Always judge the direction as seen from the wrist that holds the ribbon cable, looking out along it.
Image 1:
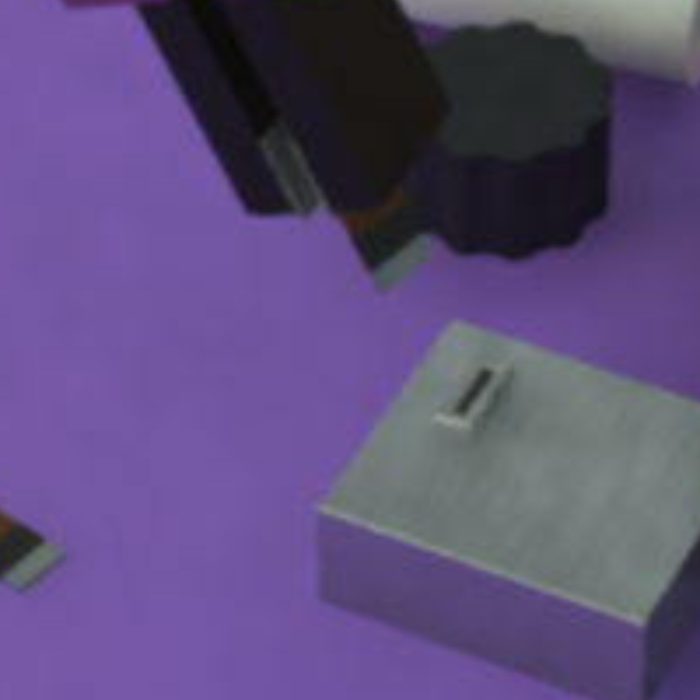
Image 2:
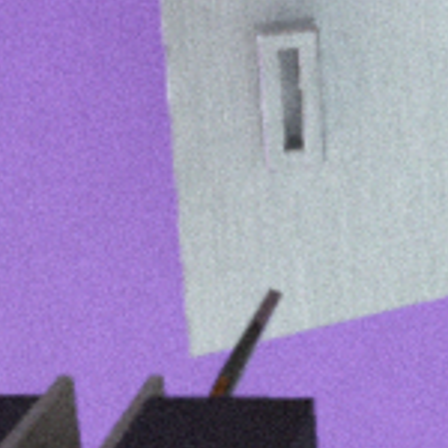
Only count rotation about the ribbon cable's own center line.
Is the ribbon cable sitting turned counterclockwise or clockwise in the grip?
Clockwise
